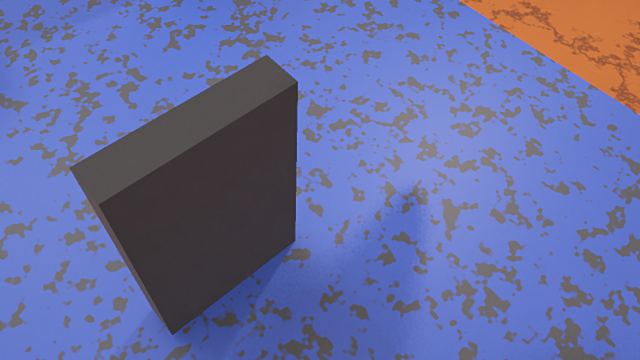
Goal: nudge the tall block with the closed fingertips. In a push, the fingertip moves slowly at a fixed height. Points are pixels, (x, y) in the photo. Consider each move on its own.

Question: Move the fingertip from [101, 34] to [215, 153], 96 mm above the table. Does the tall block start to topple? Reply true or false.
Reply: true

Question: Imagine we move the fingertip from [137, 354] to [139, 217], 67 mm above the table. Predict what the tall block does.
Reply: It starts to tip over.

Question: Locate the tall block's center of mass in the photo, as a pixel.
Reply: [213, 214]
